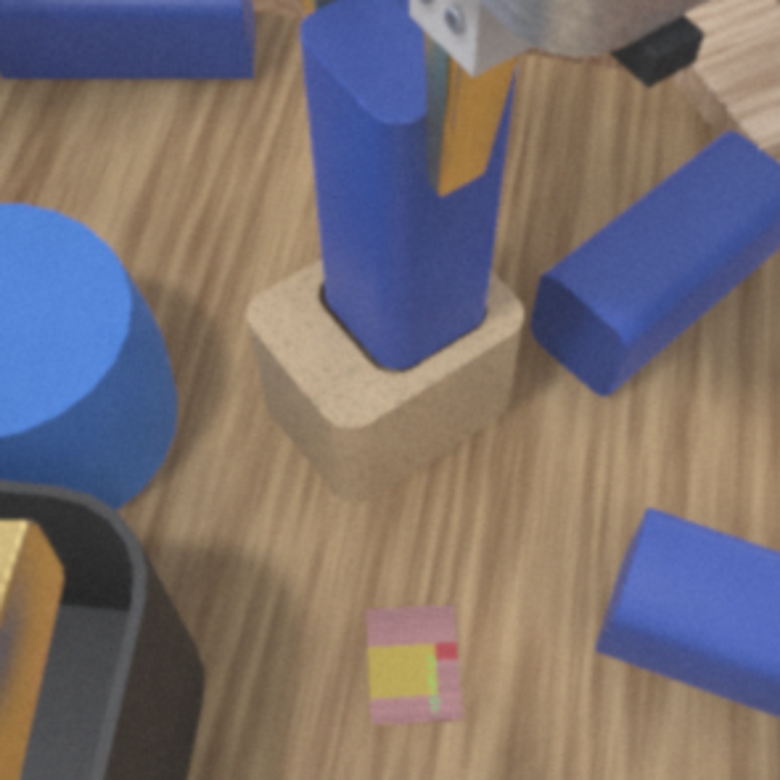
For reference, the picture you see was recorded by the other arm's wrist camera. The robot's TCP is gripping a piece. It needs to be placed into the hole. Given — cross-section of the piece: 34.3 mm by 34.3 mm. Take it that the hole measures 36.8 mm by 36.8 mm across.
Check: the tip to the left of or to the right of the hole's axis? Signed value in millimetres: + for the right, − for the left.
1
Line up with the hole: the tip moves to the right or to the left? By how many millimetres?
1 mm left
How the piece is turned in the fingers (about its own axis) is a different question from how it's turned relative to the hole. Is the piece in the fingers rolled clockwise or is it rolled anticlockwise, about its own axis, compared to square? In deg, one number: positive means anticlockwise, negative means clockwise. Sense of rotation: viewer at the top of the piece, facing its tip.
0
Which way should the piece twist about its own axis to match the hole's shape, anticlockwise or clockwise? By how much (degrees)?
0°
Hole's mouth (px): [403, 301]
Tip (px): [405, 302]
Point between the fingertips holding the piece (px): [399, 119]
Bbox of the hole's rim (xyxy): [306, 225, 499, 384]
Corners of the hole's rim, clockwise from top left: [306, 288], [417, 225], [499, 315], [387, 384]
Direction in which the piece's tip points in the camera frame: [-0.07, 0.42, 0.90]
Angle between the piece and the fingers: 0°
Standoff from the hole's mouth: 0 mm
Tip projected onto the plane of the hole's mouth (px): [405, 302]
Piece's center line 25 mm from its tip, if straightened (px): [406, 240]
